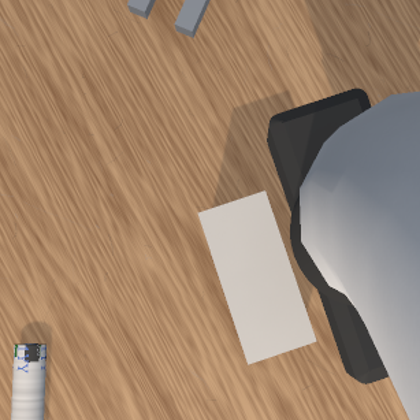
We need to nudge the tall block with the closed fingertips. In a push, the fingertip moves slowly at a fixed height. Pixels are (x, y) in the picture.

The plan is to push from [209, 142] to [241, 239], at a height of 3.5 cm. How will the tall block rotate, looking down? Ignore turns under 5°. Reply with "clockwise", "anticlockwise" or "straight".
straight
